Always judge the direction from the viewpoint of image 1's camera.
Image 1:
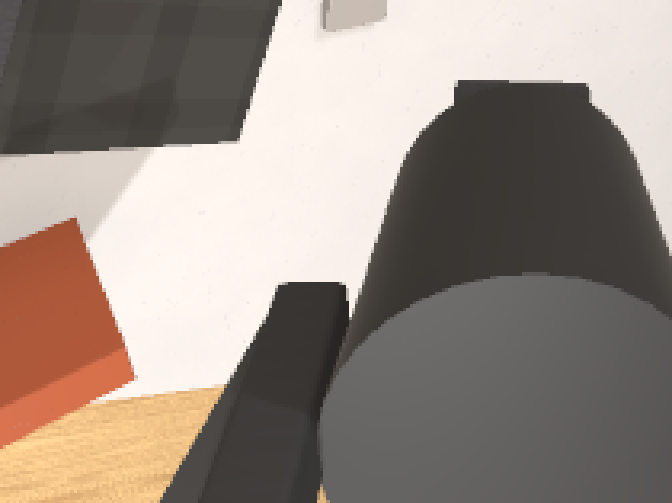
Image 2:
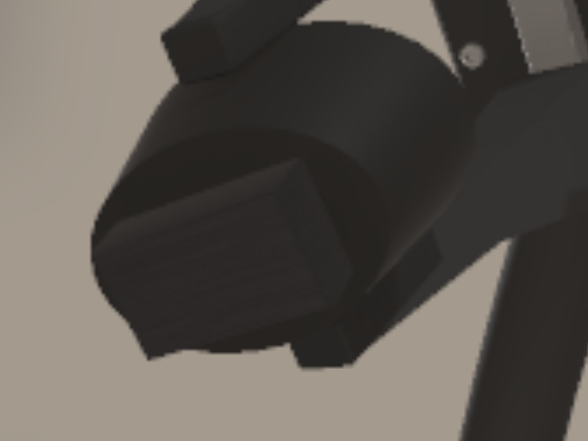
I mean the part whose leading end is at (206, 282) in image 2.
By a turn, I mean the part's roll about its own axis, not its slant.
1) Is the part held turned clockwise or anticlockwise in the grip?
Clockwise

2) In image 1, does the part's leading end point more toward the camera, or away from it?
Away
